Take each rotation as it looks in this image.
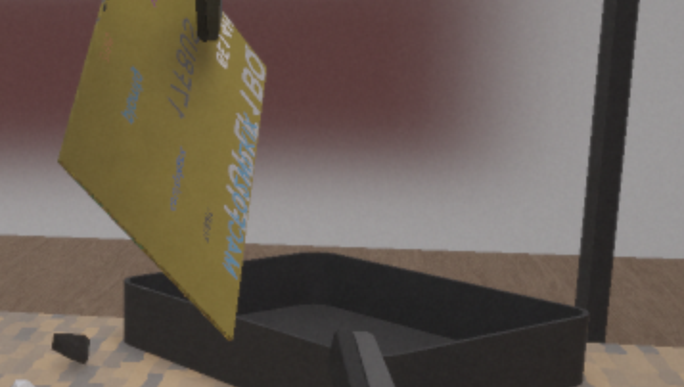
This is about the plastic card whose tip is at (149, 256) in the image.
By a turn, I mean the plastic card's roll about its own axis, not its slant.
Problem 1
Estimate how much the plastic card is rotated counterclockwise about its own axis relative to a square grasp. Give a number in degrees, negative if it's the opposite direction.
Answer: 31

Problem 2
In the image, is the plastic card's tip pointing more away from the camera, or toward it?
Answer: toward
